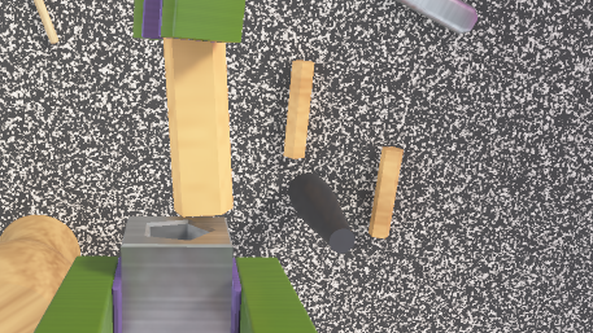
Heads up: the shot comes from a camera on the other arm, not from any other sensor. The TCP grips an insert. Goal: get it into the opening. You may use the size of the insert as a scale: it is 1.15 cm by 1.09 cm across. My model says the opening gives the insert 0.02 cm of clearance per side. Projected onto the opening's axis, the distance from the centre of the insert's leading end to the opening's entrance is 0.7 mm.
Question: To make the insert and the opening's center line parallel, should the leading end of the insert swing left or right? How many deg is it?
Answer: Left, 4°

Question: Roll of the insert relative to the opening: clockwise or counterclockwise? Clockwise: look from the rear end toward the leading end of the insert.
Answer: Counterclockwise

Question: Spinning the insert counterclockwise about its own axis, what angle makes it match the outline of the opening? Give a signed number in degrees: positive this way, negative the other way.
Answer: -13

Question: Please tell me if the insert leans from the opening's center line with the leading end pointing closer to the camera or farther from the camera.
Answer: Closer

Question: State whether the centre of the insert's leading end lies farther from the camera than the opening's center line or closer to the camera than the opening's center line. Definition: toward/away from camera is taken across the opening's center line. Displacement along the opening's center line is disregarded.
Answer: Farther

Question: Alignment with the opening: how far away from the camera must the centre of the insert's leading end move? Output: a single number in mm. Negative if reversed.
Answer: -10.2
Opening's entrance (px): (177, 229)
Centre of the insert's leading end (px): (203, 211)
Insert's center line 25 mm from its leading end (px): (195, 78)
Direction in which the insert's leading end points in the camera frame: [0.06, 0.98, 0.21]
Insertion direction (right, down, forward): [-0.01, 0.96, 0.28]
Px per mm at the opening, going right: 5.6
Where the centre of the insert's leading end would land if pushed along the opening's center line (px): (203, 214)
